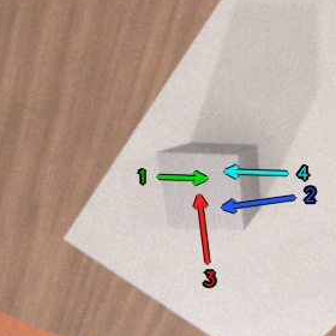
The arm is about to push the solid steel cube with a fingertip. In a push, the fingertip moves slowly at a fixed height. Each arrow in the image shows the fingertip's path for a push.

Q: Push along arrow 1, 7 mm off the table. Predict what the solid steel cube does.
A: It slides along with almost no turn.
